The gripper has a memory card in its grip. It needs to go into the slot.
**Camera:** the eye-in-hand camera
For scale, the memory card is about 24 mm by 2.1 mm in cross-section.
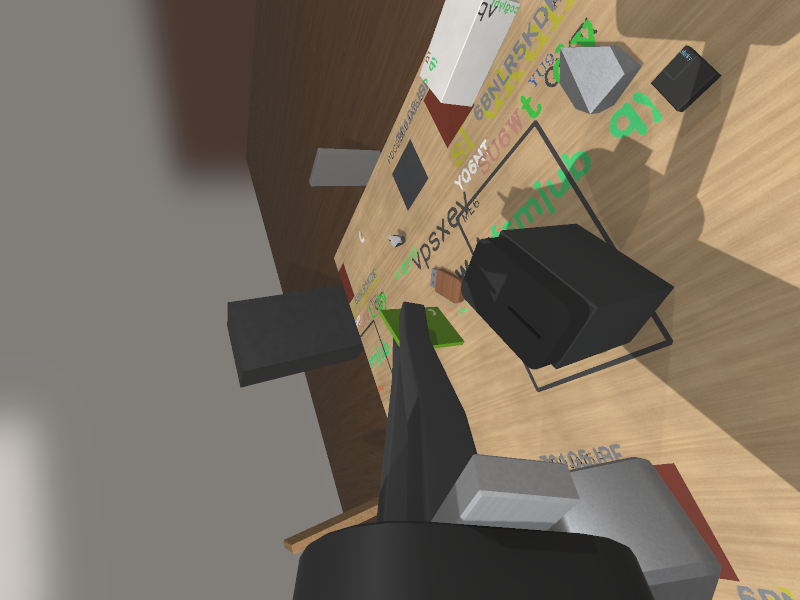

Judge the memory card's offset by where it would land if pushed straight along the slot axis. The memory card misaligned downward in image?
No
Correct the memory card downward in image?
Yes
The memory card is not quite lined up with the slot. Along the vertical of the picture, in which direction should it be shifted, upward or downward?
Downward
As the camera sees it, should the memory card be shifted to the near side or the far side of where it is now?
the near side
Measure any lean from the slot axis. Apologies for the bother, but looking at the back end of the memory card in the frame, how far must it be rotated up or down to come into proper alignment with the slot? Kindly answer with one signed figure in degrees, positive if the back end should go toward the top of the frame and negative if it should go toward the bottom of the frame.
-6°
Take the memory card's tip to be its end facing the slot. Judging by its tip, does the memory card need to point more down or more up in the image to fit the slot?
up
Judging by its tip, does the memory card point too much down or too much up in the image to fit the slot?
down
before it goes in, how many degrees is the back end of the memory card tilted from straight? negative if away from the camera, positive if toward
+4°
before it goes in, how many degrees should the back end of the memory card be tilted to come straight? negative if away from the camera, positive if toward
-4°
